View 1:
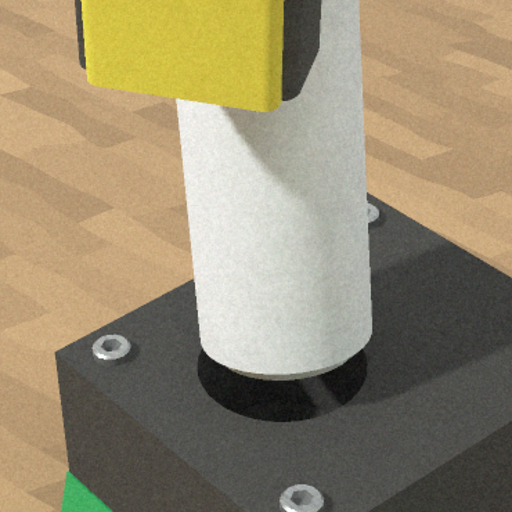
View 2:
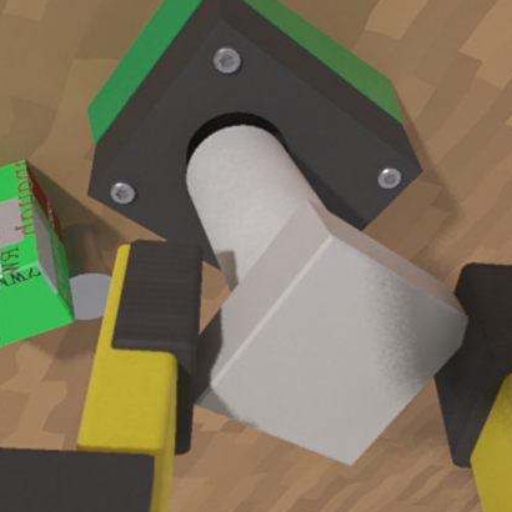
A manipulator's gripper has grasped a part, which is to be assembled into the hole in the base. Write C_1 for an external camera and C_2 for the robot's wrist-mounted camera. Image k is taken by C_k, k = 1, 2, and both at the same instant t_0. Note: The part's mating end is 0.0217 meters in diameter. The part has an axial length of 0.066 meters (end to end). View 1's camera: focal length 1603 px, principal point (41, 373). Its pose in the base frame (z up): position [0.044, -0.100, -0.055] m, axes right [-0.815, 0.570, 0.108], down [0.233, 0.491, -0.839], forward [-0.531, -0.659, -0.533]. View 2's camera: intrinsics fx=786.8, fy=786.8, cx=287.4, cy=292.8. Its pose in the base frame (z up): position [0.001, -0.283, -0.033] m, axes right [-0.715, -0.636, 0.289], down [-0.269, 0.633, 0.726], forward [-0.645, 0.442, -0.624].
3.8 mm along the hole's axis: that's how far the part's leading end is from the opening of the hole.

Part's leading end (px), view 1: (286, 345)
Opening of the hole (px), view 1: (281, 364)
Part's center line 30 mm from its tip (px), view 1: (270, 124)
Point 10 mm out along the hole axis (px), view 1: (281, 304)
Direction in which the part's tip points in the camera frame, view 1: [0.14, 0.87, 0.48]
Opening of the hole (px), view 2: (237, 159)
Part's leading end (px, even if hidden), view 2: (236, 171)
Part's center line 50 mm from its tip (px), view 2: (308, 302)
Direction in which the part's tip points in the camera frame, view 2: [-0.28, -0.54, 0.79]
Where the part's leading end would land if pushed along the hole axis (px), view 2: (235, 162)
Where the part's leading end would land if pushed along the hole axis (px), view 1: (286, 368)
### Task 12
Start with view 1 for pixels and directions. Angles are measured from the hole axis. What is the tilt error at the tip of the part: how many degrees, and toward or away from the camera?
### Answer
11° toward the camera
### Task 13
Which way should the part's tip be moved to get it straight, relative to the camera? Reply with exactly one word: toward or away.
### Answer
away
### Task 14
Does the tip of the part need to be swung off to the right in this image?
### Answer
No.
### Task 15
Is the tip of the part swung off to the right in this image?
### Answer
Yes.
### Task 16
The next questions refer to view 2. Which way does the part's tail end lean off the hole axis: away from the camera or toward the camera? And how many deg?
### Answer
Toward, 5 degrees
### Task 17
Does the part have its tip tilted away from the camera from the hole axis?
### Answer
Yes
